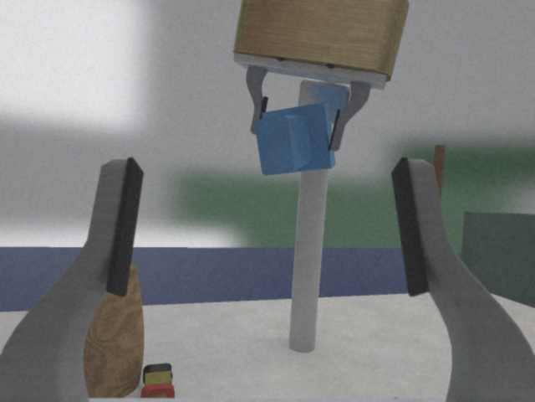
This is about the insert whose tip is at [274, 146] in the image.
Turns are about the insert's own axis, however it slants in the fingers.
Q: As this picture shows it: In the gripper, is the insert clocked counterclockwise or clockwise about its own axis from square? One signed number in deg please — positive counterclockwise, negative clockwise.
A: 19

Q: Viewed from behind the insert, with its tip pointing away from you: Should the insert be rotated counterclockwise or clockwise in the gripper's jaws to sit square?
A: Counterclockwise
